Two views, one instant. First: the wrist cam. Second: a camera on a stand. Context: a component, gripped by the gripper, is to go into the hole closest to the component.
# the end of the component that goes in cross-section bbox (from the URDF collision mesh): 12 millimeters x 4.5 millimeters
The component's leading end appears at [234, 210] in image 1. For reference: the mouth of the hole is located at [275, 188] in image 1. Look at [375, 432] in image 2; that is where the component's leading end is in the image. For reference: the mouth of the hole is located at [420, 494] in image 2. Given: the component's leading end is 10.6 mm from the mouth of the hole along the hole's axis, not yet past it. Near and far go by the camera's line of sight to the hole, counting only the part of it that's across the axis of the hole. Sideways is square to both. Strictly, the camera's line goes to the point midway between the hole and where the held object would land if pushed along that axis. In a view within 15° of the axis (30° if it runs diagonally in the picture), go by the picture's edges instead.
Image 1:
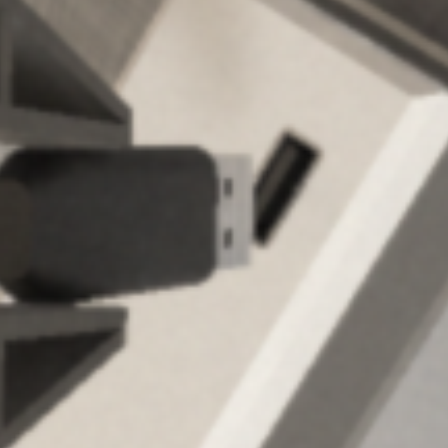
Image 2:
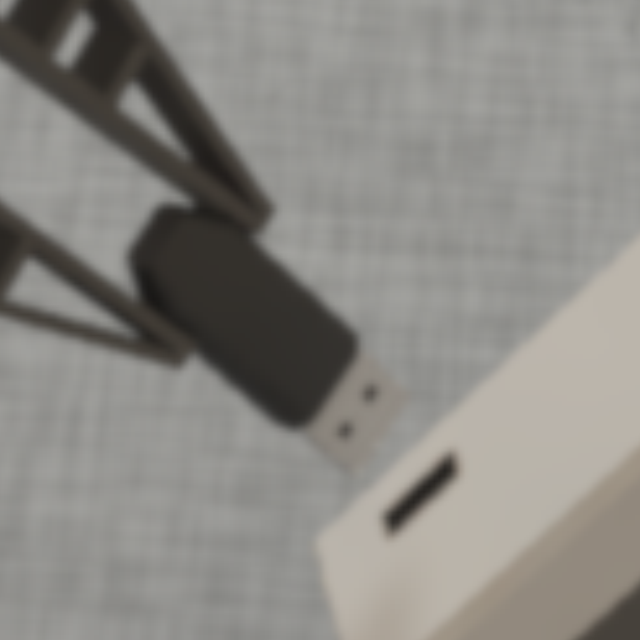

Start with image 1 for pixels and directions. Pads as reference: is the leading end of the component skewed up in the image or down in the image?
up
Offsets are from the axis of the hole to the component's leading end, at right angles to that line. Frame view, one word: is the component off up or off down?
down
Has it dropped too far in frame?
Yes
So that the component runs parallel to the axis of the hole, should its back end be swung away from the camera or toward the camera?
toward
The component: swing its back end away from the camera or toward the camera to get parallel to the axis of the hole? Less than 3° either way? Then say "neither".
toward
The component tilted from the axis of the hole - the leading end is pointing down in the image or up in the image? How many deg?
5° up
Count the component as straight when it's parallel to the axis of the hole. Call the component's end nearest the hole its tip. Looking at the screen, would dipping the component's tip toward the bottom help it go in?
Yes
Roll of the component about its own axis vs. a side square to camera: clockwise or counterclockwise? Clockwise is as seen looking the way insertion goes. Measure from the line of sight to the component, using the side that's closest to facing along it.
clockwise
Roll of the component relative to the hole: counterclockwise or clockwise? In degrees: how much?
31° counterclockwise
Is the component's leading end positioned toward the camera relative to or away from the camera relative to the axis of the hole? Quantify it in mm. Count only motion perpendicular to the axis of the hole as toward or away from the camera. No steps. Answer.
0.2 mm away
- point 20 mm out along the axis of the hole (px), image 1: [204, 178]
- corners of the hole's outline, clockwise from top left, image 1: [286, 130], [320, 152], [264, 245], [231, 223]
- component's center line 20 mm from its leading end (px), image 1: [138, 218]
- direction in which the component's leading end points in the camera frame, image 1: [0.50, -0.05, 0.86]
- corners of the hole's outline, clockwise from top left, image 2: [382, 514], [452, 450], [459, 474], [389, 539]
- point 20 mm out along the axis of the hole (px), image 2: [307, 415]
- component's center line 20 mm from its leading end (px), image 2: [275, 343]
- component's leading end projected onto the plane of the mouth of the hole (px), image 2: [434, 474]
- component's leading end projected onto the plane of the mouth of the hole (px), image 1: [270, 214]
